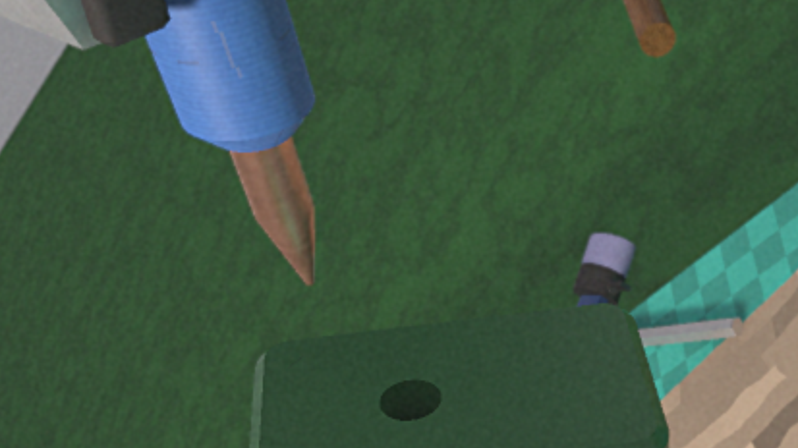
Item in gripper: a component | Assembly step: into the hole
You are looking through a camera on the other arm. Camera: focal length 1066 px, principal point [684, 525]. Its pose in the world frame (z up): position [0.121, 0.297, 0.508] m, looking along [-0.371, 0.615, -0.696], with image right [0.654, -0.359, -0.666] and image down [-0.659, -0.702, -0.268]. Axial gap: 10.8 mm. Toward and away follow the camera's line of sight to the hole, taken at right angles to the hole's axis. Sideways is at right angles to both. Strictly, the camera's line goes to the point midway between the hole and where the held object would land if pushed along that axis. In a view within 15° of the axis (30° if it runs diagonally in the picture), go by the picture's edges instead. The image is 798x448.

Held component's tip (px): [310, 282]
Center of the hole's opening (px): [410, 399]
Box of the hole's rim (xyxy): [379, 379, 441, 420]
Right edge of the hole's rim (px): [441, 393]
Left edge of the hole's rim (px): [379, 406]
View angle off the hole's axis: 50°
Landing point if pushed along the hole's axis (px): [338, 378]
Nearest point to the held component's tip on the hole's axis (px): [388, 303]
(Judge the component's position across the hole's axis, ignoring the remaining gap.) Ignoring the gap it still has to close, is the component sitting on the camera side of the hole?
No
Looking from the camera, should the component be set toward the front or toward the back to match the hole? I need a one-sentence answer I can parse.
It should be set toward the front.
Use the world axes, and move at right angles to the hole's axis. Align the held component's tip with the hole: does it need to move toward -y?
Yes
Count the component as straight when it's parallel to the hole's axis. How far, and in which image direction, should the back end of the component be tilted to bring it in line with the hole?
3° to the right
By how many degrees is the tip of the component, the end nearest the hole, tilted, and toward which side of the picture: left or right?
3° to the right
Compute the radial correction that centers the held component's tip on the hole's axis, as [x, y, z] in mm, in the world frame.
[3.9, -5.2, -4.2]
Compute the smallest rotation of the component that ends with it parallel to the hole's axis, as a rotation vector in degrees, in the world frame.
[0, 3, 0]
